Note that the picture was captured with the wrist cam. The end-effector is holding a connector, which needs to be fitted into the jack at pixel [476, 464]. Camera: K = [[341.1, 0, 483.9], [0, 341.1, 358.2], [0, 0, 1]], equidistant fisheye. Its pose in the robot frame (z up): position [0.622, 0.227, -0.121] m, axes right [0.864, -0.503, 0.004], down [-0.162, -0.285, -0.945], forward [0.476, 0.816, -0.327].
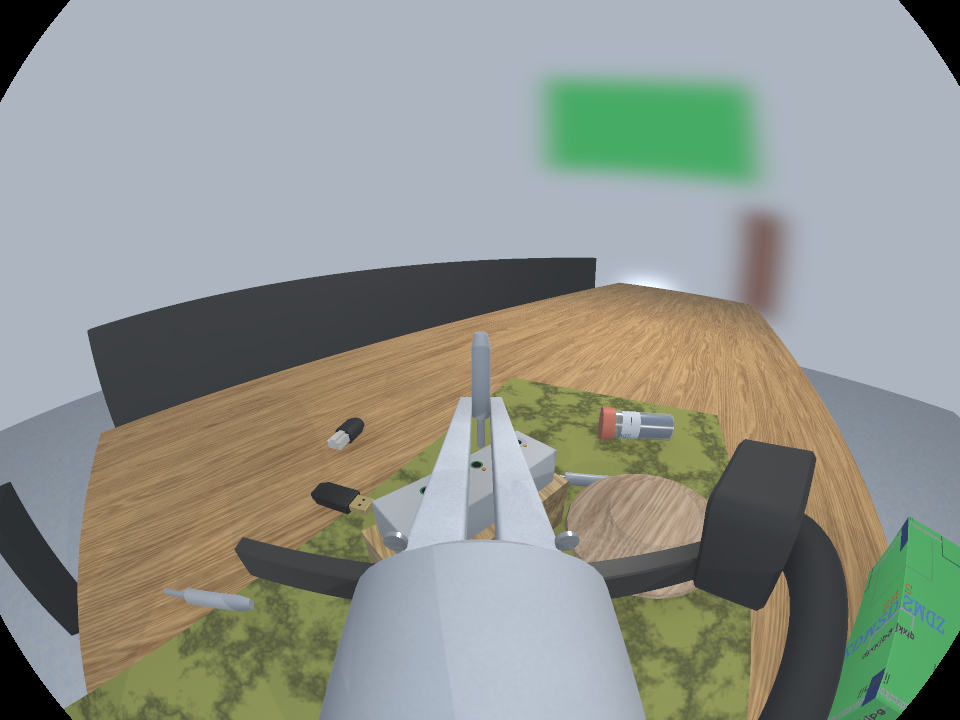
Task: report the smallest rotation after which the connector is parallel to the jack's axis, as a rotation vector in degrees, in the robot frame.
[0, 0, 0]

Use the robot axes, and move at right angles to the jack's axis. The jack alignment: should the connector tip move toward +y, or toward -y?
-y

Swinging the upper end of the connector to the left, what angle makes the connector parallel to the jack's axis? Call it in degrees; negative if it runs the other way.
0

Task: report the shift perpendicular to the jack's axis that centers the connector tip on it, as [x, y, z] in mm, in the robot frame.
[-9.5, -12.6, 0.0]

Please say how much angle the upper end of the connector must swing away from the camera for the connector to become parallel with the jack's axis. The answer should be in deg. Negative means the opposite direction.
0

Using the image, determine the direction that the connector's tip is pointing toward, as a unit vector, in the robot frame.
[0.00, 0.00, -1.00]

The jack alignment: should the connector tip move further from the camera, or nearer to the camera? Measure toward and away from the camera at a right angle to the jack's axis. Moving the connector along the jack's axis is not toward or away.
Nearer

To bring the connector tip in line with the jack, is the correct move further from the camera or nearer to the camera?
Nearer
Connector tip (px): (480, 446)
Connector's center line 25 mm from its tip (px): (480, 402)
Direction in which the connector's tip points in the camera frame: [0.00, 0.94, 0.33]
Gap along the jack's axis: 0 mm
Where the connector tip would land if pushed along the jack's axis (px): (480, 446)
